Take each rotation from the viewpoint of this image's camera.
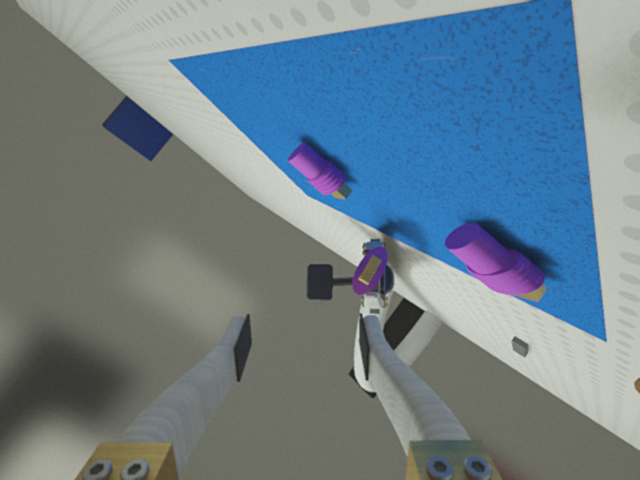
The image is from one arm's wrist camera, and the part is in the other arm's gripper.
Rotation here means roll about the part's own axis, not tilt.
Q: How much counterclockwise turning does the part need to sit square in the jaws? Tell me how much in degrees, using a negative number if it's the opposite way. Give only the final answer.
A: 30
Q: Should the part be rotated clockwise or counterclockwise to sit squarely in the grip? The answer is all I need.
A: Counterclockwise
